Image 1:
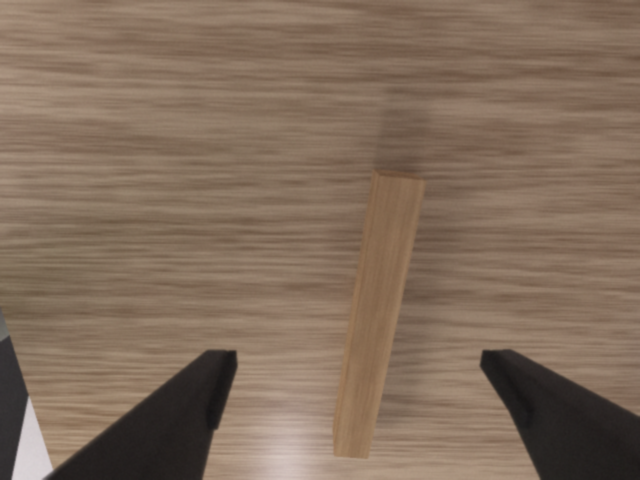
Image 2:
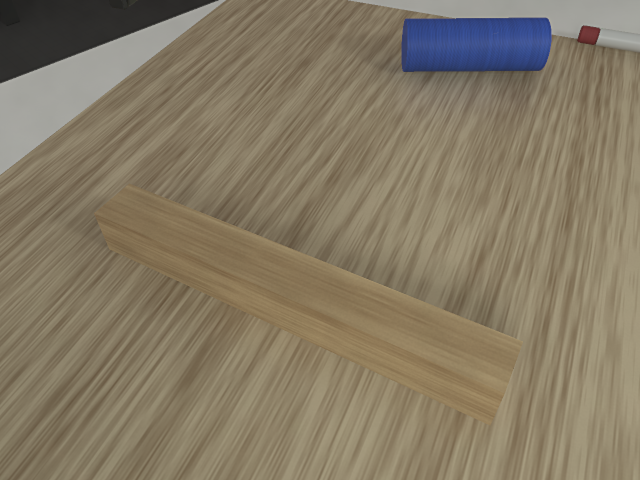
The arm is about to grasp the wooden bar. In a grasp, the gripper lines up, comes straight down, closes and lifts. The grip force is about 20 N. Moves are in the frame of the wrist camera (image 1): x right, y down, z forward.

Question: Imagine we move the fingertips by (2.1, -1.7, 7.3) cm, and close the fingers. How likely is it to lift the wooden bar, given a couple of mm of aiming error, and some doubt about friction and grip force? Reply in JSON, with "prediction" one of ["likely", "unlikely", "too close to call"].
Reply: {"prediction": "unlikely"}

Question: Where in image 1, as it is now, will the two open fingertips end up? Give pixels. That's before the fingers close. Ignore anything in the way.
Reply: (322, 263) and (451, 263)
